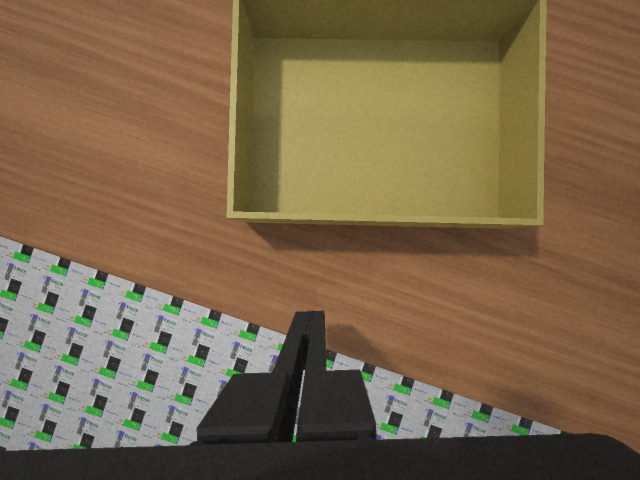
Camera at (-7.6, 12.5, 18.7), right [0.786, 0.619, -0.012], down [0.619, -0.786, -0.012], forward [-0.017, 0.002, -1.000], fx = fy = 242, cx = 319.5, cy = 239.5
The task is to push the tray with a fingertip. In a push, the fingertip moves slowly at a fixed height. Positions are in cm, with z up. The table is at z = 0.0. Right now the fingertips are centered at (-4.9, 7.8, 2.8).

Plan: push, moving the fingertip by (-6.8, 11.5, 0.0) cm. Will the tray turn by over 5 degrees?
Yes.
